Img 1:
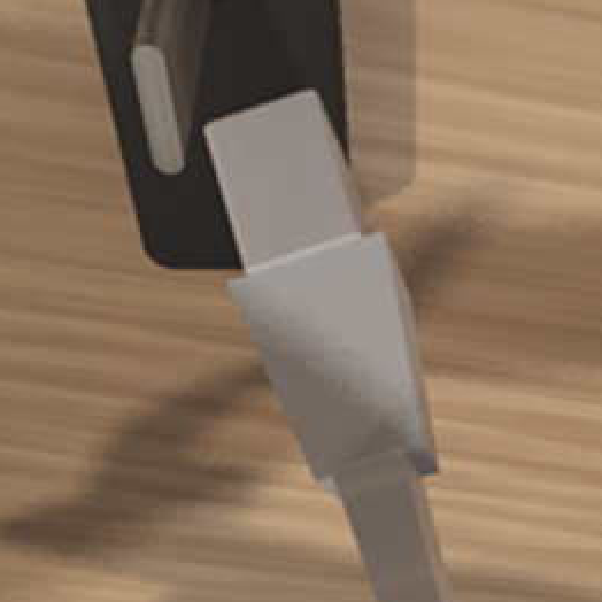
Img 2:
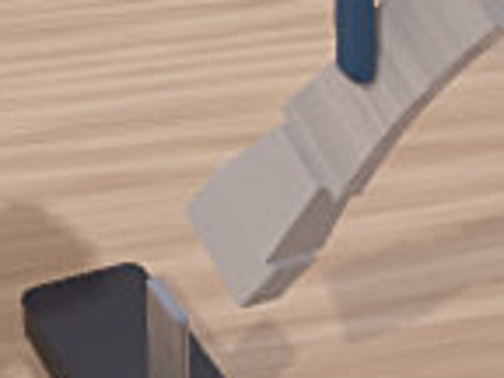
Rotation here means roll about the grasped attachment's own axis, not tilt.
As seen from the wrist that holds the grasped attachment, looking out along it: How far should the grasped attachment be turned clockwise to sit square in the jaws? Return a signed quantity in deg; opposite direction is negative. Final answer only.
+6

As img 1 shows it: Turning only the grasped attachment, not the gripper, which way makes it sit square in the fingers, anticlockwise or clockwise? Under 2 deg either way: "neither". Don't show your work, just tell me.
clockwise

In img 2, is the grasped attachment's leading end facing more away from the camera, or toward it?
away

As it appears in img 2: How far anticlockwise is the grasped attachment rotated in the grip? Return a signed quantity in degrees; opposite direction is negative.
+6
